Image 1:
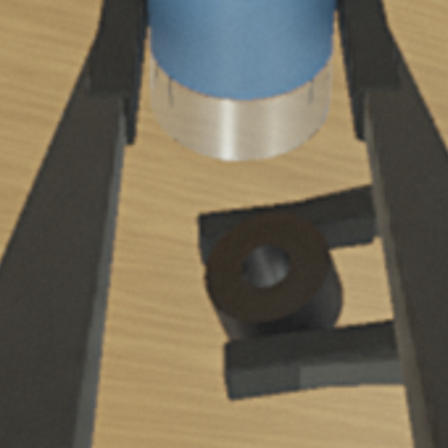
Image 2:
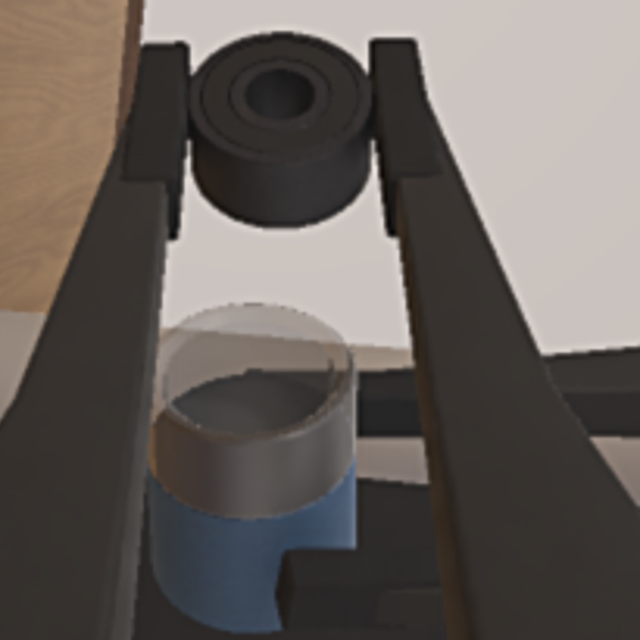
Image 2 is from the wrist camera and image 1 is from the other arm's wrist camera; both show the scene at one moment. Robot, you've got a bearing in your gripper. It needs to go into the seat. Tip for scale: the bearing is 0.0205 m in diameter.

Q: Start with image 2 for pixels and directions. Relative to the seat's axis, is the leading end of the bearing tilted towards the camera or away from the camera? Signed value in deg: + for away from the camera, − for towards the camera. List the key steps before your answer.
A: If it were straight, the bearing would be seen about 59° from end-on
It's seen about 43° from end-on
Its tail end leans 59 - 43 = 16° towards the camera, so its leading end points away from the camera
=> 16
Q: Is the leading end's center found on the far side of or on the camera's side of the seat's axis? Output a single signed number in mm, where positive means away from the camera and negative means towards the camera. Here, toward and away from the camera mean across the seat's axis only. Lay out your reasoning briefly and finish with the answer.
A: Image 2: leading end at (281, 158), seat at (249, 367)
Image 1: leading end at (266, 265), seat at (240, 98)
Let g be the gap along the axis, d the offset away from image 2's camera, and s the offset to the right in image 2
s ≈ 4.3 mm
In image 2 it looks 22.2 mm out along the axis: 0.78 g + 0.62 d - 0.01 s = 22.2
In image 1 it looks 4.3 mm across the axis (right is positive): -0.99 d + 0.17 s = 4.3
Solving: g = 31.4 mm, d = -3.6 mm
=> -3.6
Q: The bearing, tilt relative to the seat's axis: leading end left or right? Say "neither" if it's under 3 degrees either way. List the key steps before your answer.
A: Leading end at (281, 158)
10 mm back along its center line: (280, 95)
If it were straight, that would be at (279, 79)
The difference has a component of 0.3 px left
At about 9.15 px/mm, that's 0.3 / 9.15 = 0.0 mm
Its tail end leans asin(0.0 / 10) = 0° that way
=> neither
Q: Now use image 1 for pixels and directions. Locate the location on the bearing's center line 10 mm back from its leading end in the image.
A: (282, 304)
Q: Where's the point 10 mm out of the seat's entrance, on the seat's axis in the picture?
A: (240, 148)
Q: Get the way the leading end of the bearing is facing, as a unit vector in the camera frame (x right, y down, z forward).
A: [-0.27, -0.79, -0.55]
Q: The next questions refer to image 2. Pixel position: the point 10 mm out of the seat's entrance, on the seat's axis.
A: (247, 298)
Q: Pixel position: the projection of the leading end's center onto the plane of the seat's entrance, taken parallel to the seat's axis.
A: (285, 386)
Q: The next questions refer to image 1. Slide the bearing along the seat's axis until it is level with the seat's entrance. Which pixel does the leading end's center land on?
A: (270, 115)
